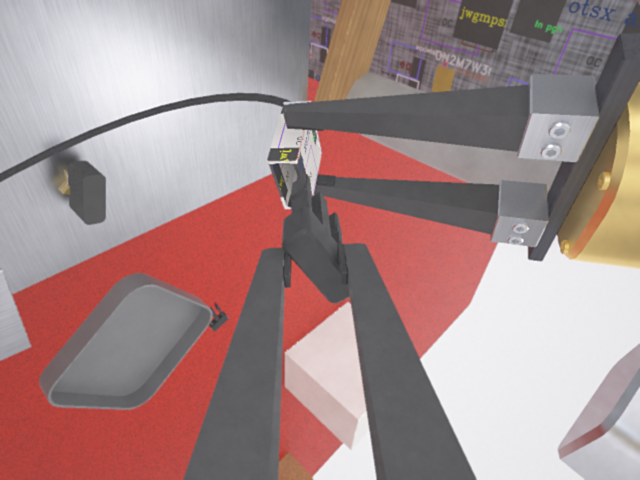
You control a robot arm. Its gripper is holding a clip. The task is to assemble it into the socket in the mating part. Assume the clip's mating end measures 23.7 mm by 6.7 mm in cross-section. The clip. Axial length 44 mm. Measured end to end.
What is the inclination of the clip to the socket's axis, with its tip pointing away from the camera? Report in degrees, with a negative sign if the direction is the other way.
+26
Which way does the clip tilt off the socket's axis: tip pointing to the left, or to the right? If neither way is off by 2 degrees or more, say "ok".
Left
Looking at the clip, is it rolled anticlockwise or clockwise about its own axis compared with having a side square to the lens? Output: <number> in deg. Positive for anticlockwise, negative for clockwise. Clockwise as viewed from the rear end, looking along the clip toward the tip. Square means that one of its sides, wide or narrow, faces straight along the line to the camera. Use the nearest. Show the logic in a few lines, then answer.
Across its tip, its midline runs from (308, 204) to (323, 195)
Square to the camera, that would run from (306, 200) to (324, 199)
So it's rolled about 30° anticlockwise
Answer: +30
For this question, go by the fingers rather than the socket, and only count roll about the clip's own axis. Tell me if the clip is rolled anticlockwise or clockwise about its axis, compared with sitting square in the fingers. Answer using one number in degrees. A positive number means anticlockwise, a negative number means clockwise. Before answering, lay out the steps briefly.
Across its tip, its midline runs from (308, 204) to (323, 195)
Square in the fingers, that would run from (306, 200) to (324, 199)
So it's rolled about 31° anticlockwise
Answer: +31
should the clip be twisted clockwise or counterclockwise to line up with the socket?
clockwise
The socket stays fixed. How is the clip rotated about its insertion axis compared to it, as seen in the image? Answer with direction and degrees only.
counterclockwise 26 degrees
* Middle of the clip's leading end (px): (315, 200)
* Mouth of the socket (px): (289, 186)
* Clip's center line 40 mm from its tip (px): (320, 262)
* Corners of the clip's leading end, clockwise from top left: (291, 183), (306, 173), (338, 216), (324, 224)
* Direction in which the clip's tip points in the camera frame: [-0.04, -0.54, 0.84]
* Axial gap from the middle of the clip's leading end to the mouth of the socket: 3.8 mm
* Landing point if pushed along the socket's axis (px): (317, 192)
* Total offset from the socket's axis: 10.5 mm
